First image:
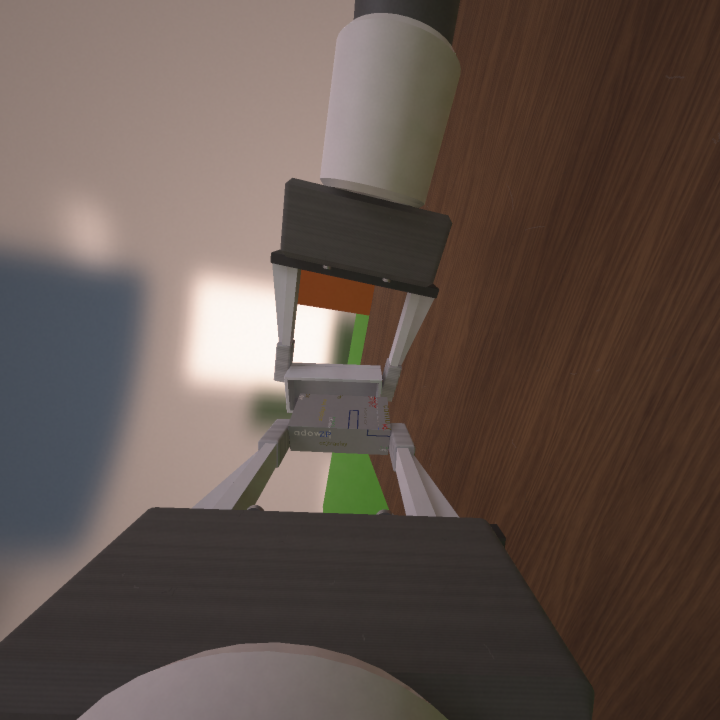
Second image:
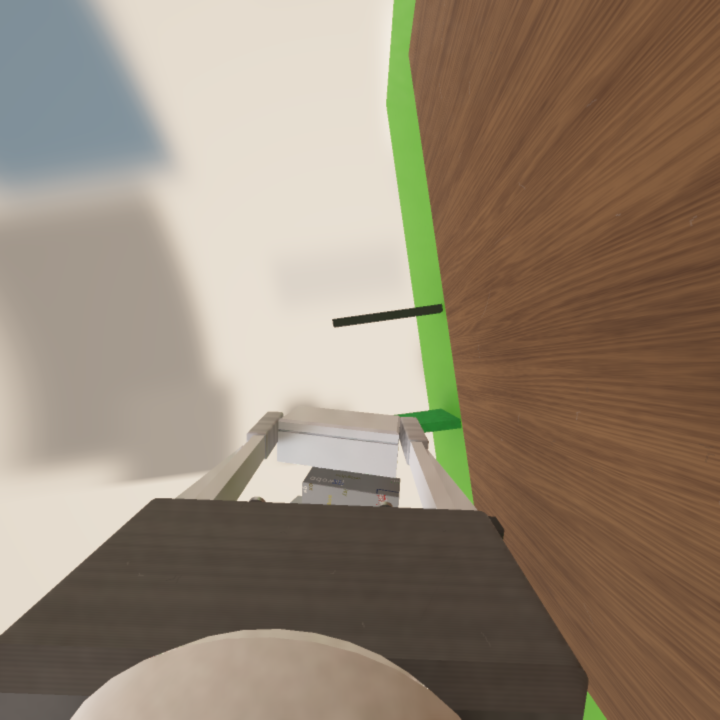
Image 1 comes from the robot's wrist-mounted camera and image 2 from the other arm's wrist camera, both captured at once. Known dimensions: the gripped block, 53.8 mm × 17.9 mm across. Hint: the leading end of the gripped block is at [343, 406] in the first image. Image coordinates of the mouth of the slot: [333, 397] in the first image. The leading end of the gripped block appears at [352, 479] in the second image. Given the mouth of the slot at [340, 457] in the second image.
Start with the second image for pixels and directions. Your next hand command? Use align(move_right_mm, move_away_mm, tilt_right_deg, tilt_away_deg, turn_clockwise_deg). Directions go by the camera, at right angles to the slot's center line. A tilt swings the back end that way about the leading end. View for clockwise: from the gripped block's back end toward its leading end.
align(-7.4, 2.0, 0, -3, 0)

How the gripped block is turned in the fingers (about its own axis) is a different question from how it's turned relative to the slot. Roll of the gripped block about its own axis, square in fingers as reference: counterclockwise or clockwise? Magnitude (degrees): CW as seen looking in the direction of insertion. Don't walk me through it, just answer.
0°
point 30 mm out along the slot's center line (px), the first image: [328, 424]
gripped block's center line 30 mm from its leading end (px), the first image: [339, 440]
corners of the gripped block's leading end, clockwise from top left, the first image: [300, 393], [387, 397], [385, 419], [301, 416]
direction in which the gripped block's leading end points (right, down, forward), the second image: [0.05, -0.98, -0.18]
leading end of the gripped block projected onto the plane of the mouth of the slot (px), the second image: [353, 459]
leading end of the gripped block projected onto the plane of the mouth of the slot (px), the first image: [344, 396]

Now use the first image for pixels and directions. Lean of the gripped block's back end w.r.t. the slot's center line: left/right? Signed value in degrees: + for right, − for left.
0

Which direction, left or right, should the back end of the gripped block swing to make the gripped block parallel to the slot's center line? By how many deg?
0°
